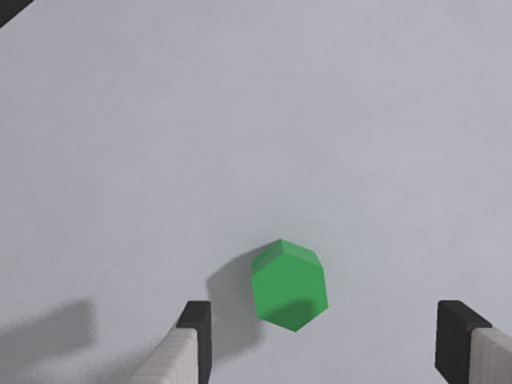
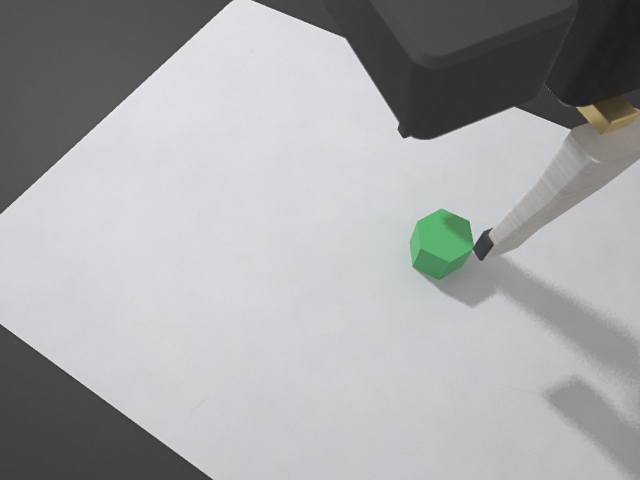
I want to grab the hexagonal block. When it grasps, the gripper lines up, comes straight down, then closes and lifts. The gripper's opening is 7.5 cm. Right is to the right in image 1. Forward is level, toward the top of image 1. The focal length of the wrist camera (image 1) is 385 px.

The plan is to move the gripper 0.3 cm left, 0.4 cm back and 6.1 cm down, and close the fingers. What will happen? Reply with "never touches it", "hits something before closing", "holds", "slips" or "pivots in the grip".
holds

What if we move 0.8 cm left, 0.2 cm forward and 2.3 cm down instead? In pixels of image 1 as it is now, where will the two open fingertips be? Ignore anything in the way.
(198, 302) and (388, 302)

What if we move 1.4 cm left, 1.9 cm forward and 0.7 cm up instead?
(163, 288) and (403, 288)

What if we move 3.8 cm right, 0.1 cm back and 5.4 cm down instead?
(305, 283) and (462, 283)

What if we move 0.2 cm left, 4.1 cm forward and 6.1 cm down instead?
(222, 193) and (377, 192)

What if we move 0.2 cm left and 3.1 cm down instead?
(215, 298) and (395, 298)

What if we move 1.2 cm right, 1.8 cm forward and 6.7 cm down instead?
(251, 237) and (400, 237)

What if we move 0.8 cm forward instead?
(211, 312) and (436, 312)
